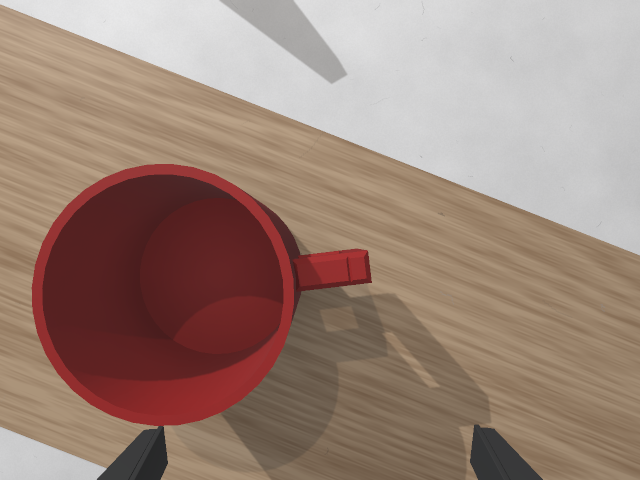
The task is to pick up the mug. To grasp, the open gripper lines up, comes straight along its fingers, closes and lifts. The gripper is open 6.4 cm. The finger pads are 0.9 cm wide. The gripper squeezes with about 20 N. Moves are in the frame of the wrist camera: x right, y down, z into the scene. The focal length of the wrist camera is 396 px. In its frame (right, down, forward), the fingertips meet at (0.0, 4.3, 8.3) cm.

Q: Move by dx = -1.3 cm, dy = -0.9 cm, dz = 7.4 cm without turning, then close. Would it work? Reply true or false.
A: true
